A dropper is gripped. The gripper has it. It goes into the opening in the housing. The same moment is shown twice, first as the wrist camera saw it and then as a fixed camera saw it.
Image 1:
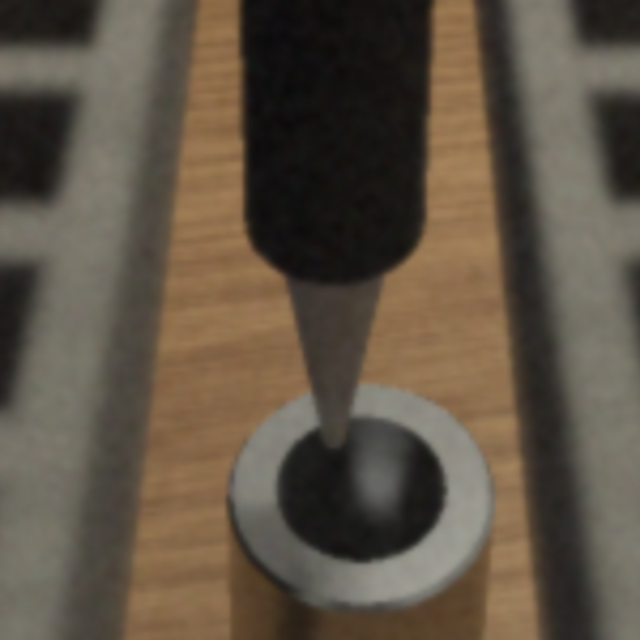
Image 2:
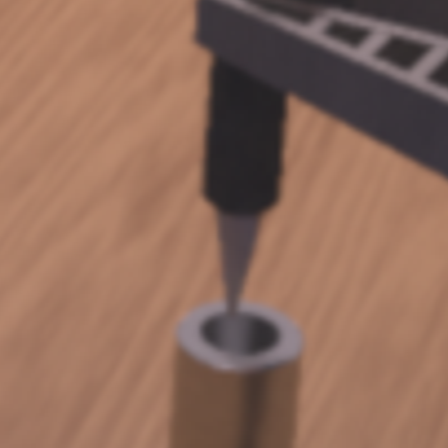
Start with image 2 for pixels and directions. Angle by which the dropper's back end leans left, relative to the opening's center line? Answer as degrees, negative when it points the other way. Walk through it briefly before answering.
Leading end at (231, 314)
30 mm back along its center line: (246, 125)
If it were straight, that would be at (246, 124)
The difference has a component of 0.3 px left
At about 7.41 px/mm, that's 0.3 / 7.41 = 0.0 mm
Its back end leans asin(0.0 / 30) = 0° that way
Answer: 0

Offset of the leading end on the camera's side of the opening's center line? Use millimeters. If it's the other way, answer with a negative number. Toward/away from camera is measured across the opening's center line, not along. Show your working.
Image 2: leading end at (231, 314), opening at (240, 333)
Image 1: leading end at (333, 439), opening at (361, 486)
Let g be the gap along the axis, d the offset away from image 2's camera, and s the offset to the right in image 2
s ≈ -1.4 mm
In image 2 it looks 2.4 mm out along the axis: 0.85 g + 0.53 d = 2.4
In image 1 it looks -1.9 mm across the axis (right is positive): 0.9 d + 0.43 s = -1.9
Solving: g = 3.7 mm, d = -1.4 mm
Answer: 1.4

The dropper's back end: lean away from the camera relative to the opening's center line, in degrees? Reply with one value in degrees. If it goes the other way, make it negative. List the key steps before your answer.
If it were straight, the dropper would be seen about 58° from end-on
It's seen about 58° from end-on
Its back end leans 58 - 58 = 0°
Answer: 0
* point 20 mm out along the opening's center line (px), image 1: (367, 262)
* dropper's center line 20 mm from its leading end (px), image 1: (335, 208)
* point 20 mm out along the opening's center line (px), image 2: (250, 207)
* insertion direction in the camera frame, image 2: [-0.04, 0.94, 0.34]
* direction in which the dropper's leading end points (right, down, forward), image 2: [-0.04, 0.94, 0.34]
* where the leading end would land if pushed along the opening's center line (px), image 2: (229, 337)
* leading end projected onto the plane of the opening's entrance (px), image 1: (333, 477)
